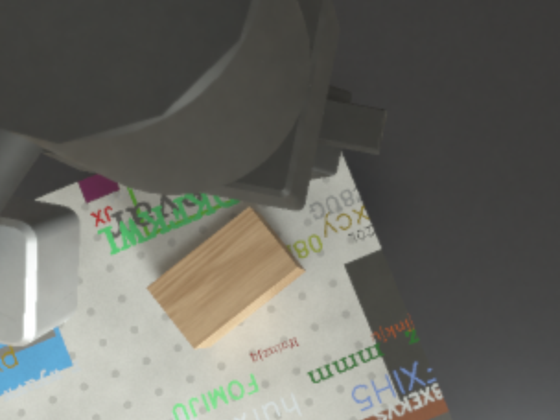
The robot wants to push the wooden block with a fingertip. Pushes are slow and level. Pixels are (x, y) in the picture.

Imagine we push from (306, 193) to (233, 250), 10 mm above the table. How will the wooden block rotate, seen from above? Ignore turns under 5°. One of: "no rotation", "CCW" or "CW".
CCW
